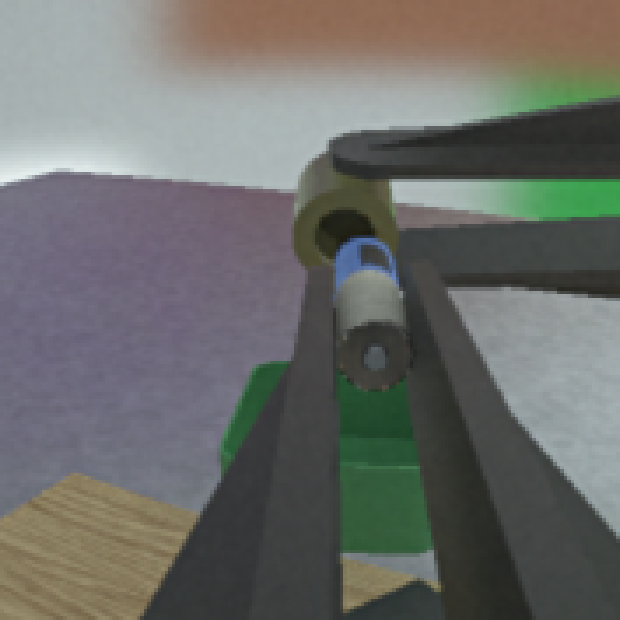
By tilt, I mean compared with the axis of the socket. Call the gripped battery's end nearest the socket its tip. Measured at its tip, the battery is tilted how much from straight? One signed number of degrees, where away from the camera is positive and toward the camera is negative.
+10.4°
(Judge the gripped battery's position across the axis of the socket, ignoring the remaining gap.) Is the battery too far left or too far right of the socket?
right
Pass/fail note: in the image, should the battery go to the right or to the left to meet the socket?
To the left
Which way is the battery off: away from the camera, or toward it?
toward
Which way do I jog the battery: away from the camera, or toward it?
away
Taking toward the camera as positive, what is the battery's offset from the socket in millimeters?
1 mm
